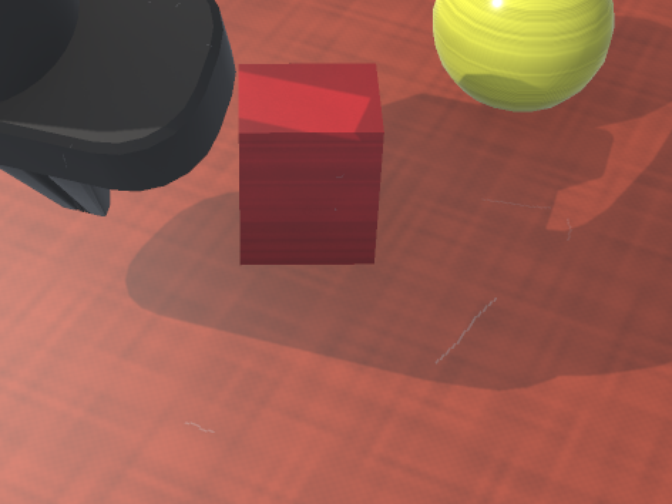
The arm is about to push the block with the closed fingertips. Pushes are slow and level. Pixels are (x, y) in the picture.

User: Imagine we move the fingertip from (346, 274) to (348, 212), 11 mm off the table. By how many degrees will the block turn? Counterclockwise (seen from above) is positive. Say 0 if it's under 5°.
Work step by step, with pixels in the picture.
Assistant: In the picture, it goes mostly up.
The center of mass is at (307, 165). Projected to the push's height, it's at (306, 204).
The push's line passes right of the center of mass.
Pushing up, right of the center of mass, turns it counterclockwise.
Answer: 21
